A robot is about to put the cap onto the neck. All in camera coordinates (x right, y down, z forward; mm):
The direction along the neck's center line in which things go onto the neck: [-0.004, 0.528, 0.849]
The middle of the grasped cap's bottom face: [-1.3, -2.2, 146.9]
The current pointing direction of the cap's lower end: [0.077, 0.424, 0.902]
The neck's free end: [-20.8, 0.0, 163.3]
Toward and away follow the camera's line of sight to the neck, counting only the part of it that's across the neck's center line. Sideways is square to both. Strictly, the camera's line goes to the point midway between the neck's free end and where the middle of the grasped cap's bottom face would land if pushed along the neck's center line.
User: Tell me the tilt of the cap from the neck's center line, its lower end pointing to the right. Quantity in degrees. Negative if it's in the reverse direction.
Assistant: 5.5
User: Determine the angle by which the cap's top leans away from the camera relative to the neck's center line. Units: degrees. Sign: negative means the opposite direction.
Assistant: -6.1
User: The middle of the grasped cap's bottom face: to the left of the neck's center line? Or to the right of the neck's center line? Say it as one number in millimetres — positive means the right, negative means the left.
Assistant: 18.4
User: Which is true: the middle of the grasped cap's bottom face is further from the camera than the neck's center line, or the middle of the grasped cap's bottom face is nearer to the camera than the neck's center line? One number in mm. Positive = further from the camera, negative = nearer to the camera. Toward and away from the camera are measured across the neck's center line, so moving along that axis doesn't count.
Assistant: -9.2
